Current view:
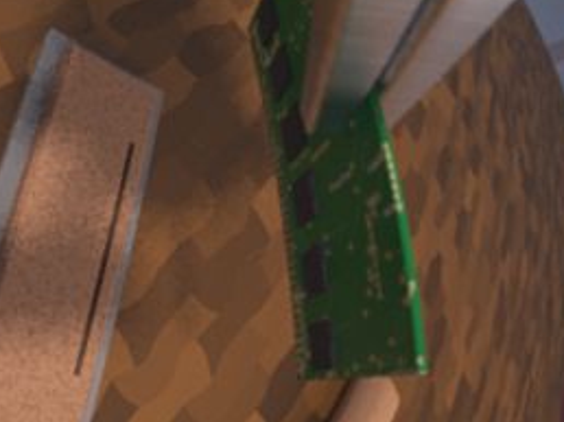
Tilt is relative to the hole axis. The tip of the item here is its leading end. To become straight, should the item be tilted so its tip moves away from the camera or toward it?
It should be tilted so its tip moves toward the camera.

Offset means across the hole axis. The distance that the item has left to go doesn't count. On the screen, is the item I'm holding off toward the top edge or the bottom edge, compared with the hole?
top

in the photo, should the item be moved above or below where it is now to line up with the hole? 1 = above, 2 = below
2

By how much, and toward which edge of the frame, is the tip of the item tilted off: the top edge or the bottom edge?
12.5° toward the bottom edge

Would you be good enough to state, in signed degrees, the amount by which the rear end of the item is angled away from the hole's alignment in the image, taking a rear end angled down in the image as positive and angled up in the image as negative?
-12.5°

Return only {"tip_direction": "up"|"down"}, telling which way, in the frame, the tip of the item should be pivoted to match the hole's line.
{"tip_direction": "up"}

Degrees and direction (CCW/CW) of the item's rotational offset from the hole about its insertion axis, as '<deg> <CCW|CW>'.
16.7 CCW

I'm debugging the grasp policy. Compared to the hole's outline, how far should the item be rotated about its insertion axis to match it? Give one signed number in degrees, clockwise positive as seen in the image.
16.7°

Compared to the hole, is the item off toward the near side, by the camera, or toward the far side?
Toward the near side, 1.3 mm.

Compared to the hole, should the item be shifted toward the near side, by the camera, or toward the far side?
Toward the far side, 1.3 mm.

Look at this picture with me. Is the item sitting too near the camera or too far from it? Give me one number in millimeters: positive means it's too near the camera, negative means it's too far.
+1.3 mm
